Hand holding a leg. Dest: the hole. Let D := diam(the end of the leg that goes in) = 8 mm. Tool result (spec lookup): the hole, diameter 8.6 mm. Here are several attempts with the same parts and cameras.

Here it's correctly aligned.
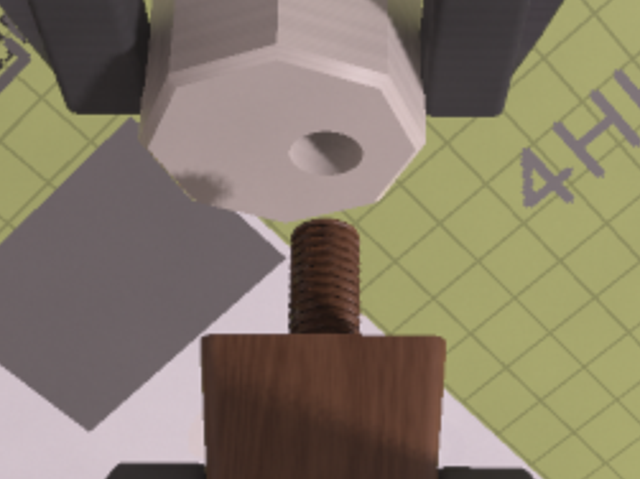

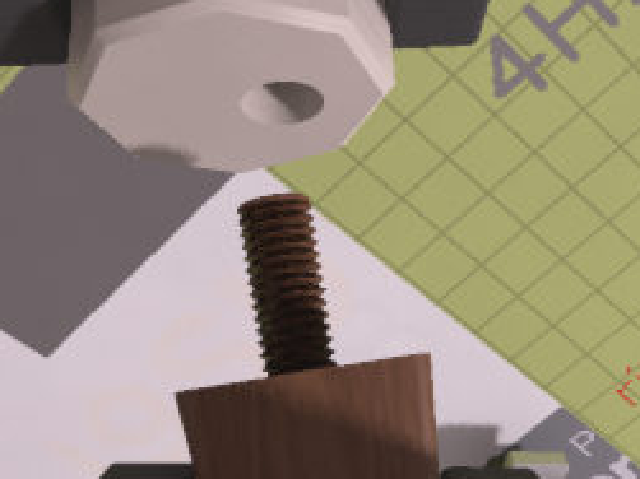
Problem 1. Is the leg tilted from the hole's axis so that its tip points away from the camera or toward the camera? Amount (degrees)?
toward, 13°
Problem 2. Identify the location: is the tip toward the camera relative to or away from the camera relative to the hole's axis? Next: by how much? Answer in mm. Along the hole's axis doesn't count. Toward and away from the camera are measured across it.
away, 4 mm
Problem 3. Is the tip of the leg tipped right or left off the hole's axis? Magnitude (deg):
left, 6°
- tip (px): [273, 202]
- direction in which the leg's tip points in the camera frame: [-0.16, -0.98, 0.13]

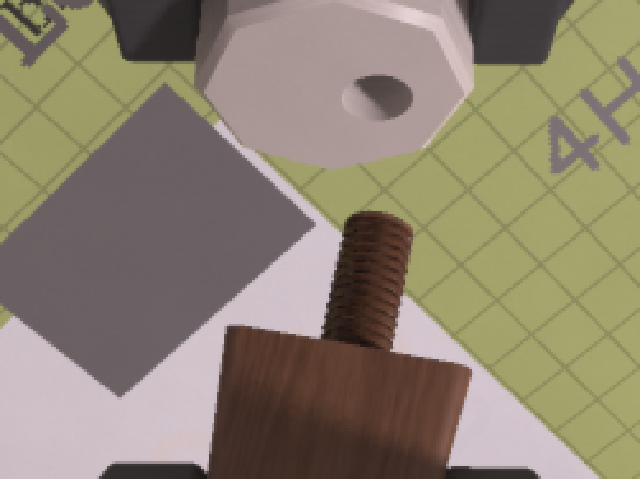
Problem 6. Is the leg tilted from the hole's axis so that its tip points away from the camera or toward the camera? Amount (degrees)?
toward, 5°
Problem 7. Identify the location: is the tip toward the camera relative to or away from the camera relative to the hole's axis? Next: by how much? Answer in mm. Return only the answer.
toward, 3 mm
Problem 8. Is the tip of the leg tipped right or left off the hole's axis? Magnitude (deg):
right, 11°
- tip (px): [379, 227]
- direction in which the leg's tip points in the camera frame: [0.19, -0.91, 0.38]

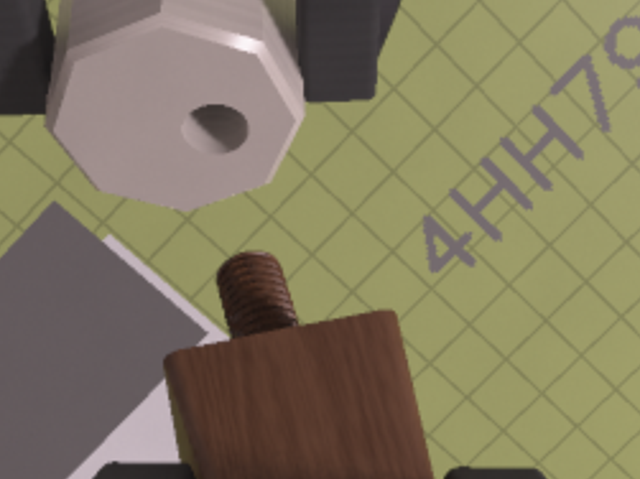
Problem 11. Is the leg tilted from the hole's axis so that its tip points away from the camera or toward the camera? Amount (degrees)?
away, 1°
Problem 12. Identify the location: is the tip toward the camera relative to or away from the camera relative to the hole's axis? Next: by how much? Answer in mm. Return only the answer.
toward, 1 mm
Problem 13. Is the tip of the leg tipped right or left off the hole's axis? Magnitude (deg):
left, 11°
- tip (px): [248, 272]
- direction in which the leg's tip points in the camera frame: [-0.24, -0.75, 0.61]

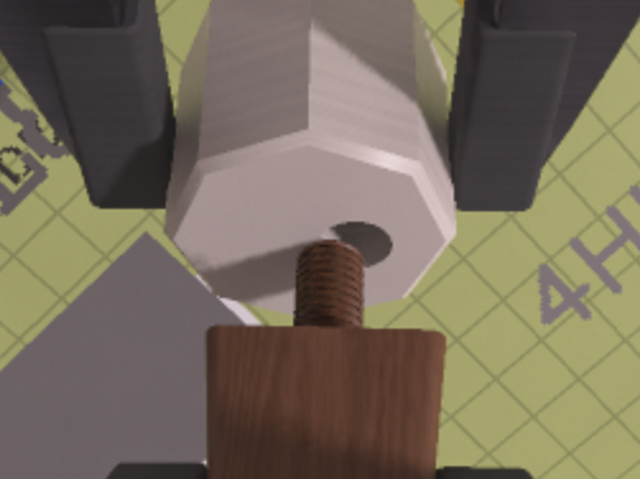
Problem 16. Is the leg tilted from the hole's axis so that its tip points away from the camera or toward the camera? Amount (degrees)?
away, 2°
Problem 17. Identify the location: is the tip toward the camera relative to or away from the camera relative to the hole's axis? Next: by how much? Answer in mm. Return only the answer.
away, 2 mm
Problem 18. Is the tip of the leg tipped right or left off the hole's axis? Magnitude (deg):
right, 1°
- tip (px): [330, 260]
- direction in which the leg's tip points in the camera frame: [0.03, -0.79, 0.61]

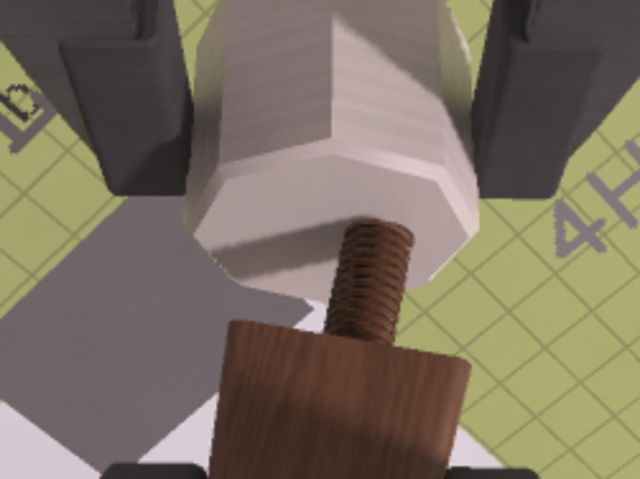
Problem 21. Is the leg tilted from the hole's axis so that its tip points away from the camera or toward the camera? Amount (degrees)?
toward, 1°
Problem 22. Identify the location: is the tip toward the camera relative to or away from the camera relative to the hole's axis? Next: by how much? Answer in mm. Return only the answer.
toward, 2 mm
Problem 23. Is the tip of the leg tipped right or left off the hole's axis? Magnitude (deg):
right, 10°
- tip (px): [378, 236]
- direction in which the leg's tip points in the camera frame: [0.19, -0.87, 0.45]

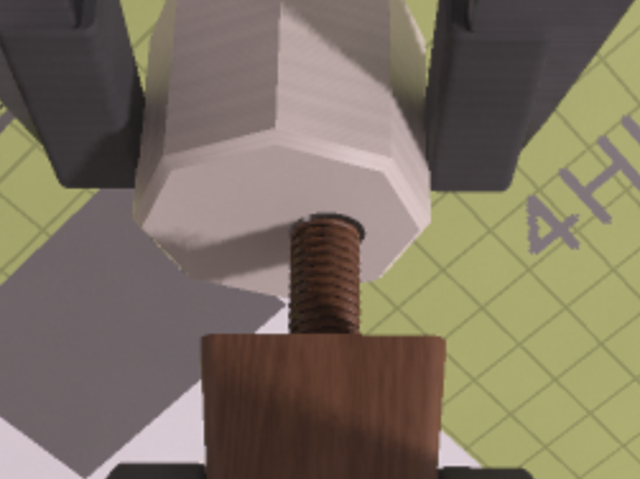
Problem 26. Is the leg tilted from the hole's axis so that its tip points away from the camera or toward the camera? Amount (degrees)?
0°
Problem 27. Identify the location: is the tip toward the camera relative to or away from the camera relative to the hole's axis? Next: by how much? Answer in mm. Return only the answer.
0 mm
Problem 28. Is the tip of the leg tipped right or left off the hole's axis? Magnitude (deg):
0°
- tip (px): [325, 235]
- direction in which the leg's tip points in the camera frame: [0.01, -0.88, 0.48]
